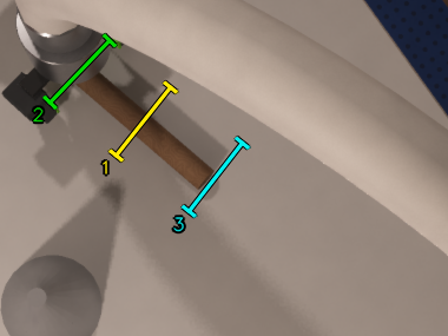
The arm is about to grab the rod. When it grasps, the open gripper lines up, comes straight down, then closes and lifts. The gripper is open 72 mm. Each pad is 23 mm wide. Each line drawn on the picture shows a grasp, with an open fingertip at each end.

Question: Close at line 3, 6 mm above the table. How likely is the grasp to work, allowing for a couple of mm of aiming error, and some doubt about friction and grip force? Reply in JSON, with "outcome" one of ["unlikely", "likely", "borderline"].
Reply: {"outcome": "likely"}
